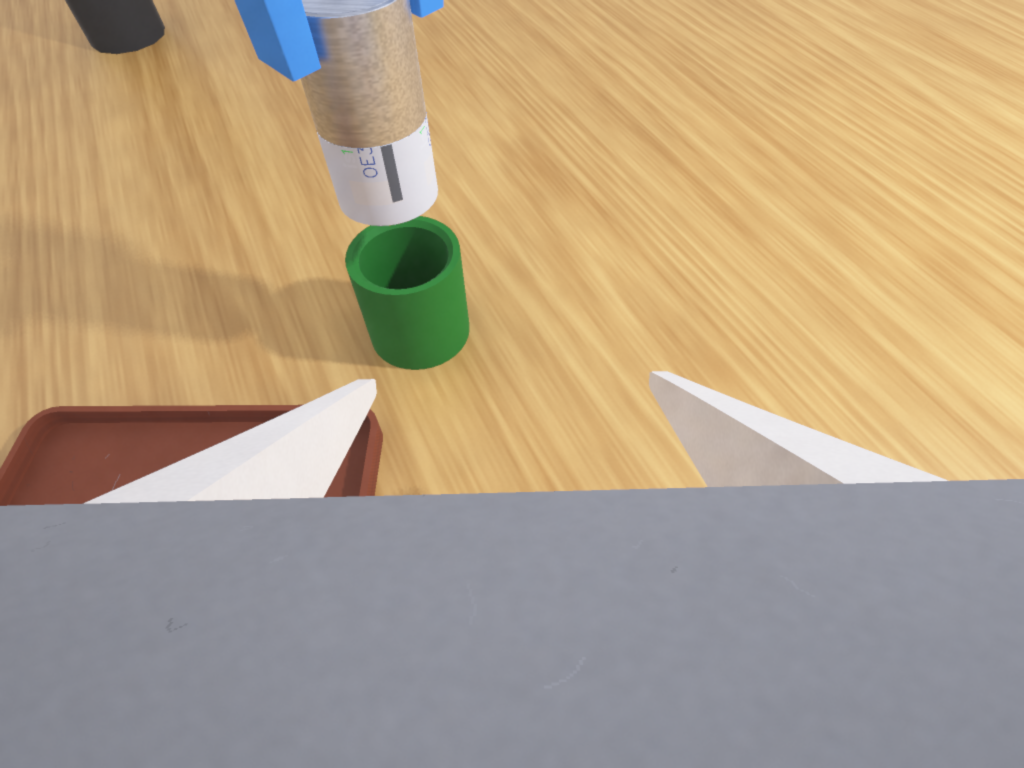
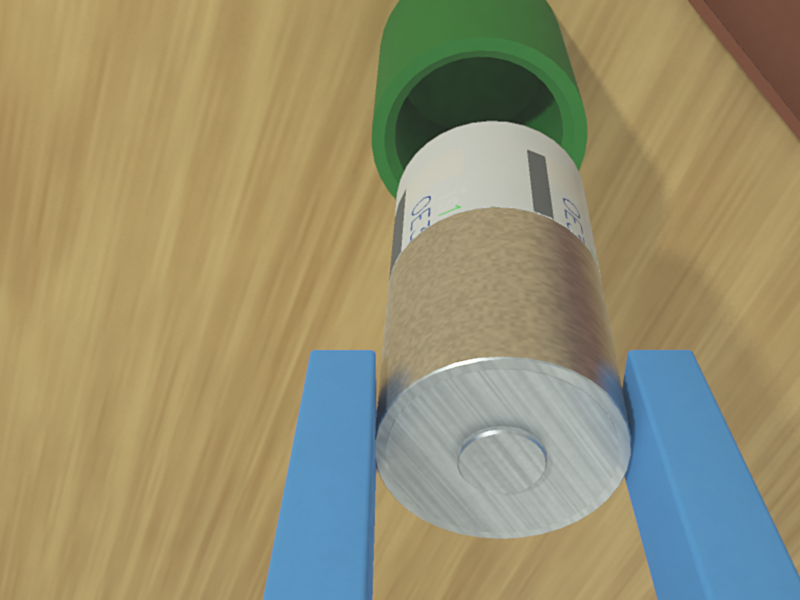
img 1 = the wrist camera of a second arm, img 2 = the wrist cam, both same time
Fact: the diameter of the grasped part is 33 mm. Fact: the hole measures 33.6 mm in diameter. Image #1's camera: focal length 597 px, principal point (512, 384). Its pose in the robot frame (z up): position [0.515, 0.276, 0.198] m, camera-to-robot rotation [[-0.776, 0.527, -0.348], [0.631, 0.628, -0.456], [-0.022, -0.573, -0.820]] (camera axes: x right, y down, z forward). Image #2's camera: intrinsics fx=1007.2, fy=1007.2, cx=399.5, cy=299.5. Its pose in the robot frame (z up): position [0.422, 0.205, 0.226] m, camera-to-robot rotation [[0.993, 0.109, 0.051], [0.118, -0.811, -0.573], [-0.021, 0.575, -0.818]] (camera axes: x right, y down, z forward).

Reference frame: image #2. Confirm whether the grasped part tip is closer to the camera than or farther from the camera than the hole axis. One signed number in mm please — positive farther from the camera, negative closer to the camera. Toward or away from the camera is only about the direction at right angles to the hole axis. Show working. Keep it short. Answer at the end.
Image #2: tip at (489, 204), hole at (479, 141)
Image #1: tip at (388, 195), hole at (402, 252)
Let g be the gap along the axis, d the offset away from image #2's camera, and s the offset to the right in image #2
s ≈ 0.8 mm
In image #2 it looks 11.2 mm out along the axis: 0.44 g + 0.9 d = 11.2
In image #1 it looks 19.1 mm out along the axis: 0.75 g + 0.52 d - 0.42 s = 19.1
Solving: g = 26.2 mm, d = -0.3 mm
Final answer: -0.3
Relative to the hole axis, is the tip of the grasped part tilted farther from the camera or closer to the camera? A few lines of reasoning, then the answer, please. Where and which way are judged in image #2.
If it were straight, the grasped part would be seen about 30° from end-on
It's seen about 32° from end-on
Its rear end leans 32 - 30 = 2° farther from the camera, so its tip points closer to the camera
Final answer: closer
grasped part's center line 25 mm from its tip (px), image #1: (372, 124)
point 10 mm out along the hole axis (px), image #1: (398, 231)
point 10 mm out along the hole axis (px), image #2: (481, 164)
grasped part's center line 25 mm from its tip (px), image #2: (493, 289)
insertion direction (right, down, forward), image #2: [0.02, -0.57, 0.82]
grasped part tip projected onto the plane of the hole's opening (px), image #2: (482, 138)
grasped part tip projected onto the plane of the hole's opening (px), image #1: (402, 254)
